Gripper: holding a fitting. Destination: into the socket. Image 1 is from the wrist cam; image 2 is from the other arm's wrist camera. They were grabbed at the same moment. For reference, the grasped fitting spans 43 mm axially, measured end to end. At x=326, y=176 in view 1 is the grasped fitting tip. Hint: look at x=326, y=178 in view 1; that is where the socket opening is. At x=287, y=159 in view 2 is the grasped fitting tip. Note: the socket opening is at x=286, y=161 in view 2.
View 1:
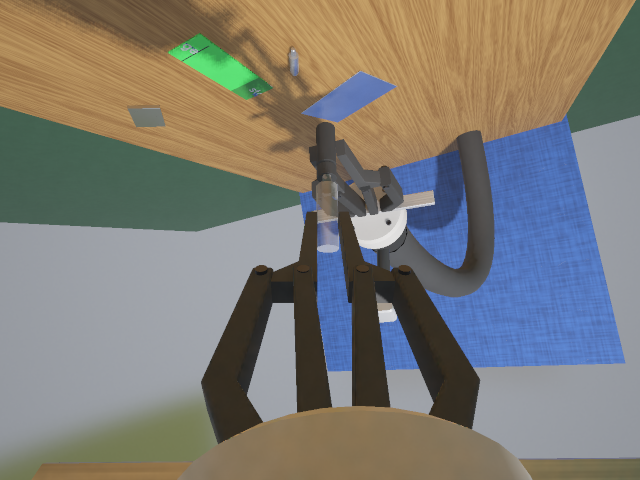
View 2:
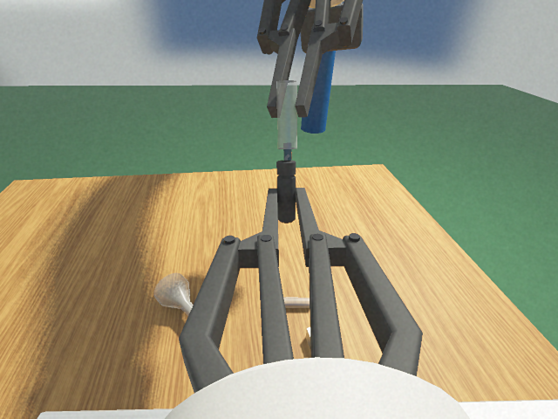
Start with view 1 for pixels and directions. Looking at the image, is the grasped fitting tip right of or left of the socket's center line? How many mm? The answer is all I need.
0.1 mm right

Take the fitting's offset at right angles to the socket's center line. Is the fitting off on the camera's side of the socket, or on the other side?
the camera's side

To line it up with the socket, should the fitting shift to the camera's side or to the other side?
the other side
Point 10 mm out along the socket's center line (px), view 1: x=327, y=194
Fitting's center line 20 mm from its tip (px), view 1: x=327, y=208
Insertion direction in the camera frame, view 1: [-0.02, -0.92, 0.38]
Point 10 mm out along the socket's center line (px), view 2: x=286, y=143
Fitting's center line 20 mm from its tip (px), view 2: x=287, y=124
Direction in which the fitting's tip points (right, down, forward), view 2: [0.02, 0.96, 0.28]
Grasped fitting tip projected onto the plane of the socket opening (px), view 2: x=287, y=160
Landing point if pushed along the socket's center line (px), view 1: x=326, y=175
